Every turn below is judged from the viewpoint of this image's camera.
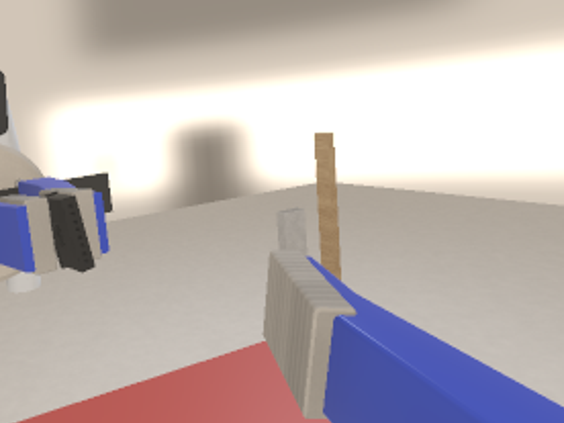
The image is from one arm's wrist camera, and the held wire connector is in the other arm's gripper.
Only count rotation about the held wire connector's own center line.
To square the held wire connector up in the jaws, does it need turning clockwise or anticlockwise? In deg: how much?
8° clockwise

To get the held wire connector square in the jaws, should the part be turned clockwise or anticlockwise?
clockwise
